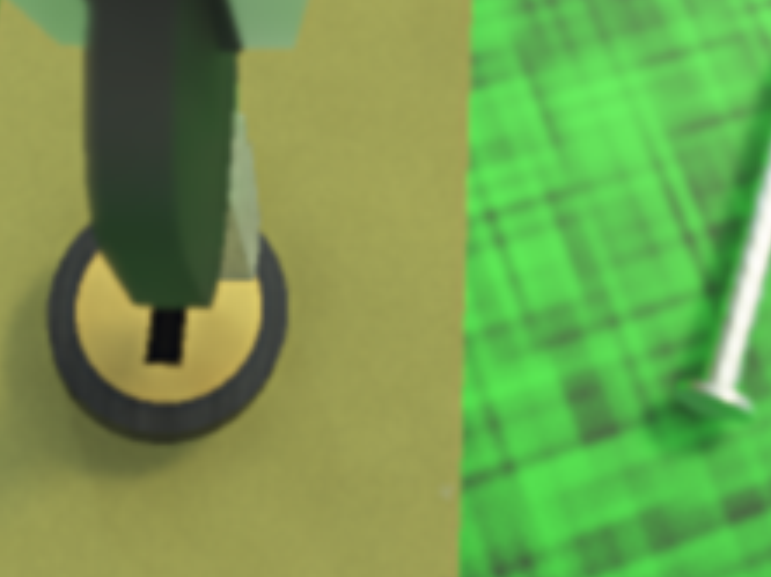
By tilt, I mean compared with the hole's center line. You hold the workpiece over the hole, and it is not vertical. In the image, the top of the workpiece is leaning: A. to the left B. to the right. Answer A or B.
A
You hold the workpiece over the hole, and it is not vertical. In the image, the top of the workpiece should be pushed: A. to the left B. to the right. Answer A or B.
B
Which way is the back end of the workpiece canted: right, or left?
It's canted left.
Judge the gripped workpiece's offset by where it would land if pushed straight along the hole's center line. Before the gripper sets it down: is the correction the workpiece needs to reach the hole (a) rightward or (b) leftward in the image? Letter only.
b
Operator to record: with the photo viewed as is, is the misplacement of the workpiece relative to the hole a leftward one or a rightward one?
Rightward
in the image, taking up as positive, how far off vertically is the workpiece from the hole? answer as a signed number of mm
+3.0 mm
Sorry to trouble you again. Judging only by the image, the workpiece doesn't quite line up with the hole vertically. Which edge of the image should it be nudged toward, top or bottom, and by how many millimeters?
Bottom, 3.0 mm
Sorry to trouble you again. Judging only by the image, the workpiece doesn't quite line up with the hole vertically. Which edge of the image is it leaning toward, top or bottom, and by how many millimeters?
Top, 3.0 mm
